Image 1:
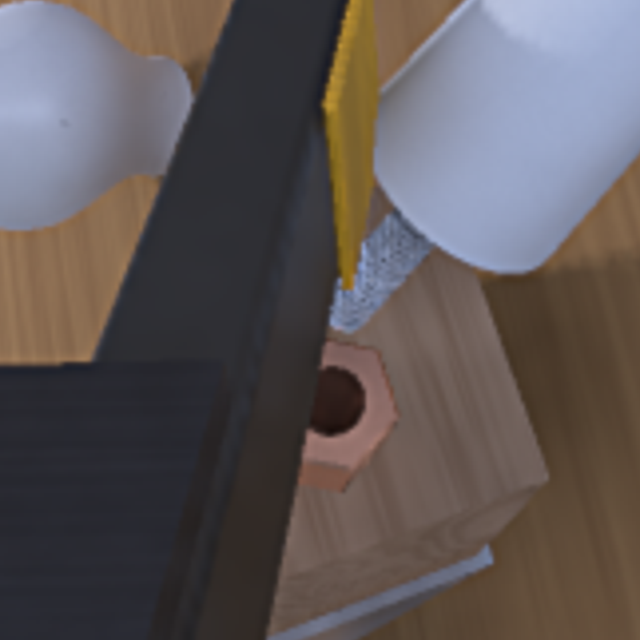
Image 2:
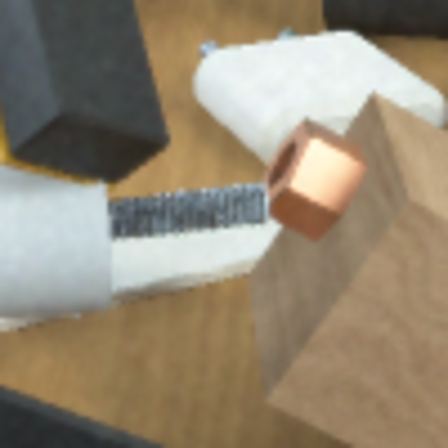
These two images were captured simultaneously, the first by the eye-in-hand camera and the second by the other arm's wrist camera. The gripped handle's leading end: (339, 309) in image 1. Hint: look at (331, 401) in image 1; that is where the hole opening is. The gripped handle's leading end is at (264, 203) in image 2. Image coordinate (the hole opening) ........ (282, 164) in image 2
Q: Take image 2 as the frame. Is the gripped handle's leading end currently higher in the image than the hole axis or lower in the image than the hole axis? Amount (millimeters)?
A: 5.8 mm lower
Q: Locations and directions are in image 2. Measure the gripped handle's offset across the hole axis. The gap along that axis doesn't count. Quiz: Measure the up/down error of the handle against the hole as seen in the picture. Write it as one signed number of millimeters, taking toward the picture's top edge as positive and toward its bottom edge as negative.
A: -5.8 mm
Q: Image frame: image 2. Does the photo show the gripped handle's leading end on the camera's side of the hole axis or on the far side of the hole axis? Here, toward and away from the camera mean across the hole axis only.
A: Camera's side
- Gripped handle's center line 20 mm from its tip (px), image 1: (445, 193)
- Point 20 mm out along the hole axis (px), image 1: (355, 341)
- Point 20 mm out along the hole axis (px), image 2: (158, 97)
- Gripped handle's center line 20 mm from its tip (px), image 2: (119, 219)
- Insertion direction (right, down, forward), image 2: [0.88, 0.42, 0.23]
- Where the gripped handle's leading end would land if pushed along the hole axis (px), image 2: (274, 208)
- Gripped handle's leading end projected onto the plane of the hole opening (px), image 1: (338, 314)
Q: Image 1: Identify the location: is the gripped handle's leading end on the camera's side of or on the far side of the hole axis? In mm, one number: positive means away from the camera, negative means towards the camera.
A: 8.9
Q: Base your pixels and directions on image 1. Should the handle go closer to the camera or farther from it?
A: Closer
